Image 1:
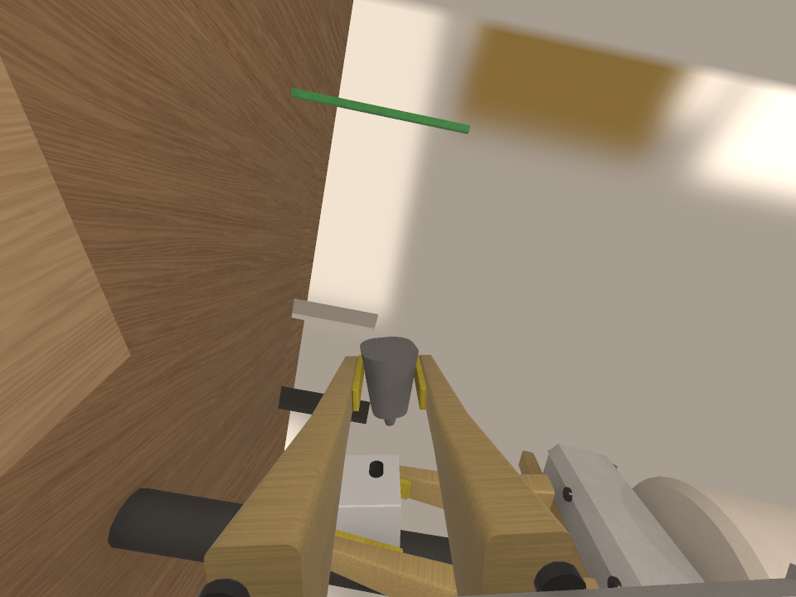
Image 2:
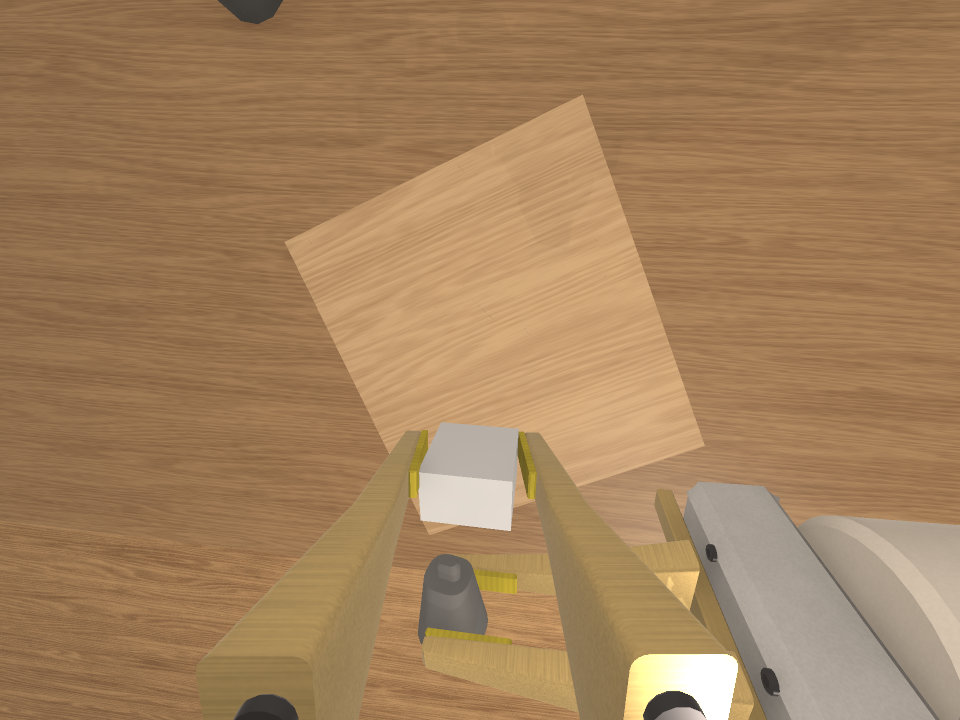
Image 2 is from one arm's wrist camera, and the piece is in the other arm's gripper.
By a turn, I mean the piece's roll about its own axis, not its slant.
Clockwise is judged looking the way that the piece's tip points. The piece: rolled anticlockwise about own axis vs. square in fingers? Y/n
yes

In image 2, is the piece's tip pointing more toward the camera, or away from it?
toward
